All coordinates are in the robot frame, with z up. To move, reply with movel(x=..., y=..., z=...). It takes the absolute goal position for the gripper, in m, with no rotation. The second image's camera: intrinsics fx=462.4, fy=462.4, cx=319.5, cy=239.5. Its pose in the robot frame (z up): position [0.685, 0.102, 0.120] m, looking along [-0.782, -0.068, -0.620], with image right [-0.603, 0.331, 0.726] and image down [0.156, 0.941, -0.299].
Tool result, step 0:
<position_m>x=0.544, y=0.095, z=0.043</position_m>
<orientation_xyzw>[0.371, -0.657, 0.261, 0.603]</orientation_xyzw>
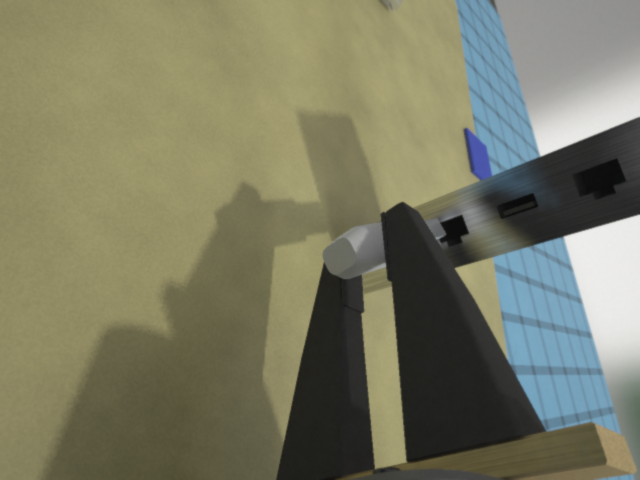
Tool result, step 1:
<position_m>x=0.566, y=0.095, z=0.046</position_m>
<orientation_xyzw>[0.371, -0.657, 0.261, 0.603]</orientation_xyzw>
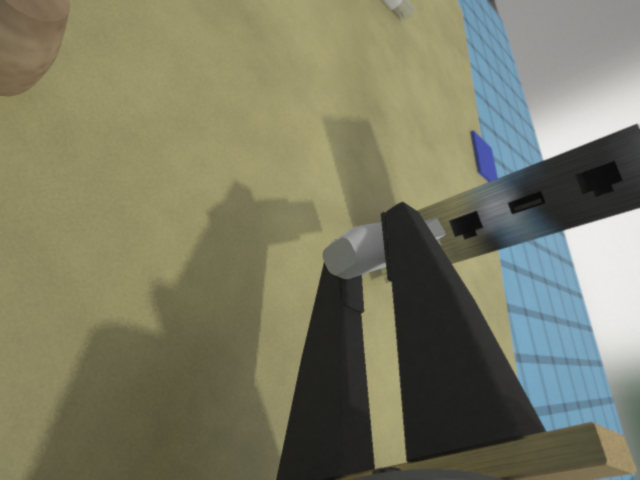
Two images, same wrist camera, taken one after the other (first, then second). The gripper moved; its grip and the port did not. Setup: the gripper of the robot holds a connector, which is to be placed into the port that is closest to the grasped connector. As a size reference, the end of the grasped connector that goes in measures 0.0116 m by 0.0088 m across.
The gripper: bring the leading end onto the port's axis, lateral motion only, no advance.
movel(x=0.566, y=0.096, z=0.051)
